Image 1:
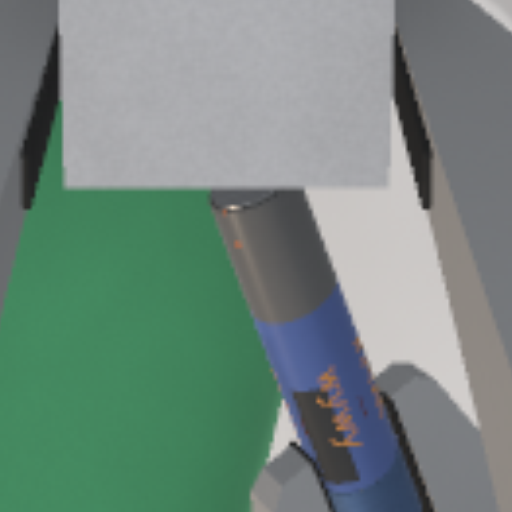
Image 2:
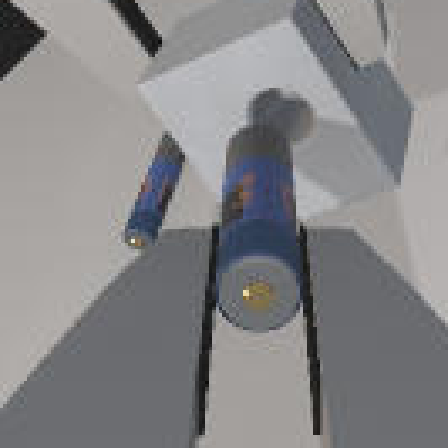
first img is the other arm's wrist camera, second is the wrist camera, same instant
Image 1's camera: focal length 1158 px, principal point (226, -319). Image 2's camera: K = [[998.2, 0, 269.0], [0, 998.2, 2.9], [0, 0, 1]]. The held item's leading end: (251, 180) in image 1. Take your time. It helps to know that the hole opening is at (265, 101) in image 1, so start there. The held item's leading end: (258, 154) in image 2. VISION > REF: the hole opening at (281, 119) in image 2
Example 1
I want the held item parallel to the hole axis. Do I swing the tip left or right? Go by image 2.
right
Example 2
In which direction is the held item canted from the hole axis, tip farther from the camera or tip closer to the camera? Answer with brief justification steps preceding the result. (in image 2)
Tip at (258, 154)
30 mm back along its center line: (258, 239)
If it were straight, that would be at (205, 288)
The difference has a component of 54.3 px closer to the camera
At about 5.48 px/mm, that's 54.3 / 5.48 = 9.9 mm
Its back end leans asin(9.9 / 30) = 19° that way, so its tip points farther from the camera
Final answer: farther
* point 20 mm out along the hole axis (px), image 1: (264, 259)
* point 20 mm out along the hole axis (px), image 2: (252, 195)
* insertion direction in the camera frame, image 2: [0.23, -0.47, 0.85]
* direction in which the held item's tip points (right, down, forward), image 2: [-0.01, -0.22, 0.98]
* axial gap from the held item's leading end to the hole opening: 9.5 mm
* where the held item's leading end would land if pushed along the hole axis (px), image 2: (272, 120)
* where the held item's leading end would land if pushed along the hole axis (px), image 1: (251, 103)
